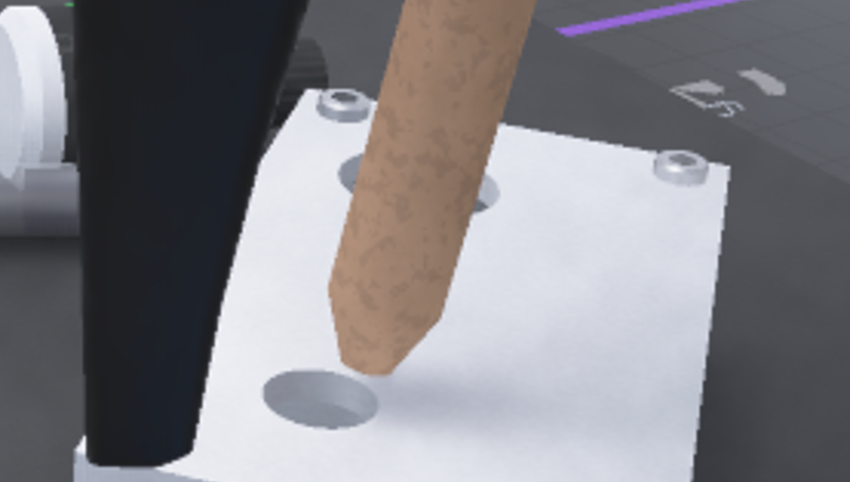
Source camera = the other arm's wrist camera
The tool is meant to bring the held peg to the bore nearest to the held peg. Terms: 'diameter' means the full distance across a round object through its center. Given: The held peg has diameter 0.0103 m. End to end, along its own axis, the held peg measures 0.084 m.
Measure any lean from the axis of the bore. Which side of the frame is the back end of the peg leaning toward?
Right

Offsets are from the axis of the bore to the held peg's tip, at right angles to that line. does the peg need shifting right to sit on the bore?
no

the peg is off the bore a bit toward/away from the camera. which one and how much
away, 1.2 mm

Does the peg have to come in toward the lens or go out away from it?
in

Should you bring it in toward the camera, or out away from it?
In toward the camera

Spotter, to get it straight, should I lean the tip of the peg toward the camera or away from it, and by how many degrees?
Away from the camera, 7°
